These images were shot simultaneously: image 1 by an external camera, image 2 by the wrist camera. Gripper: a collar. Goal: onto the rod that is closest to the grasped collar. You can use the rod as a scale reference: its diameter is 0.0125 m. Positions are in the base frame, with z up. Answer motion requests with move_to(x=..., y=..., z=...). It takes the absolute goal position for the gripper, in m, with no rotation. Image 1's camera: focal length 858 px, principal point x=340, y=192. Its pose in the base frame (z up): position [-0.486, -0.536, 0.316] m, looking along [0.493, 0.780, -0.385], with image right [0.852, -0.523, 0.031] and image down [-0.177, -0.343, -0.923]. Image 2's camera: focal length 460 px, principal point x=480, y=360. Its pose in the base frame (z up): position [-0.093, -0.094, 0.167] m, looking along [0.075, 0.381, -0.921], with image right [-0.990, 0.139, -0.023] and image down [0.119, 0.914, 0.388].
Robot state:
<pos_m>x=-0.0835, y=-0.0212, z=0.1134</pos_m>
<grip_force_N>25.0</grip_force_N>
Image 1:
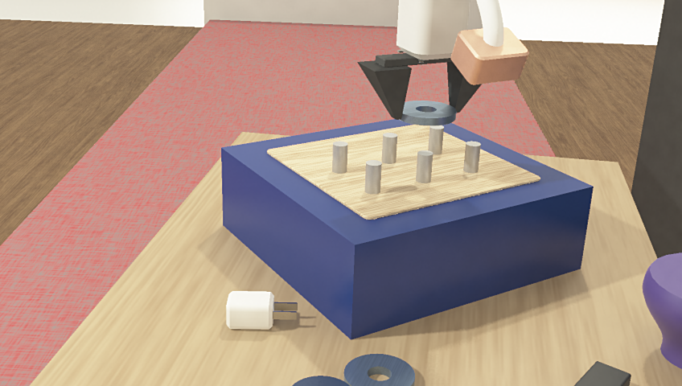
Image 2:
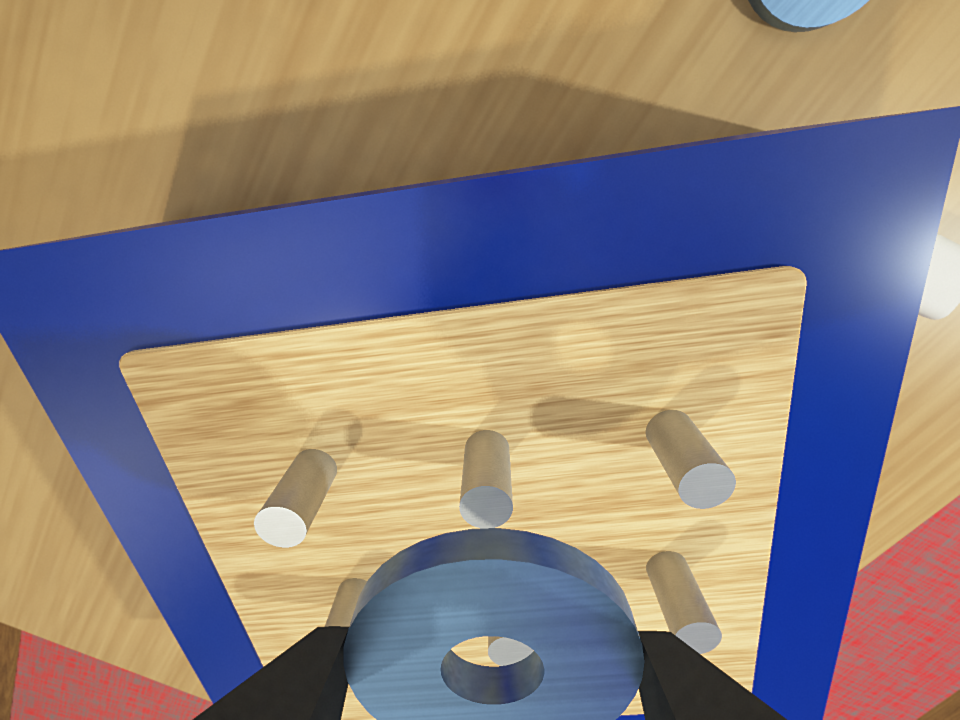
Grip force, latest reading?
25.0 N
